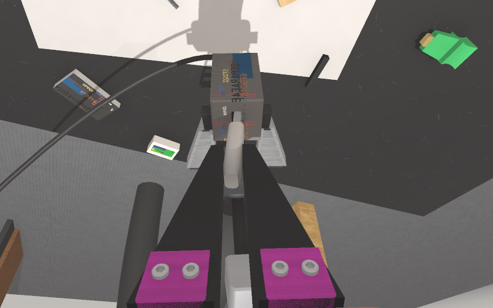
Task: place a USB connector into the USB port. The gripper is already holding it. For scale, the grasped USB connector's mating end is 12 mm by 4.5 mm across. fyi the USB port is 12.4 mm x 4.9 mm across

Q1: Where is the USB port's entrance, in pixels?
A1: (235, 118)
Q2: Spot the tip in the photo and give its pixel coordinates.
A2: (238, 118)
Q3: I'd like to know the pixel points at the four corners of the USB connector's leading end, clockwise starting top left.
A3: (234, 111), (241, 111), (241, 125), (235, 125)
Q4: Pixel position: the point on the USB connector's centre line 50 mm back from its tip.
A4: (231, 177)
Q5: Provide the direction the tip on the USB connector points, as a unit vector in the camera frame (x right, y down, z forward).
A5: [0.07, -0.66, 0.75]
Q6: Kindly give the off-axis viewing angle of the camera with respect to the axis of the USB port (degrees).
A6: 44 deg
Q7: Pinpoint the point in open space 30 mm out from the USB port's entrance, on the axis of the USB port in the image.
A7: (236, 153)
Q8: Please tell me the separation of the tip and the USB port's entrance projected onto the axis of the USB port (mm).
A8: 1 mm
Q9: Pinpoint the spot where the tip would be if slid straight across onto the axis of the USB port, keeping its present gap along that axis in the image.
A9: (235, 119)
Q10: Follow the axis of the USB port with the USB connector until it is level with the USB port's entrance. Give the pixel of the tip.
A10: (238, 117)
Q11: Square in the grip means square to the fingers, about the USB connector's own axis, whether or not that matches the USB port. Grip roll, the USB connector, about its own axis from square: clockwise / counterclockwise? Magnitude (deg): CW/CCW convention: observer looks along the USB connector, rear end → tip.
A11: Counterclockwise, 2 deg
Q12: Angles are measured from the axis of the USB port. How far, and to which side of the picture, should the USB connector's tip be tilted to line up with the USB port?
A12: 5° to the left
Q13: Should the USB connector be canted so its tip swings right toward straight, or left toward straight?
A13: Left
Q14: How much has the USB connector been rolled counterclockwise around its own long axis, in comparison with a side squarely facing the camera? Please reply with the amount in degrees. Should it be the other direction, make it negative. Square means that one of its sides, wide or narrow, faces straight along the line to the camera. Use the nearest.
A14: 7
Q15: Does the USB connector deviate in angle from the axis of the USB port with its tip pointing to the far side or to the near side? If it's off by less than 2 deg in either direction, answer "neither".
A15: Far side
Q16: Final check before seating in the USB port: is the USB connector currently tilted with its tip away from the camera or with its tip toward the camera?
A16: It is tilted with its tip 4° away from the camera.
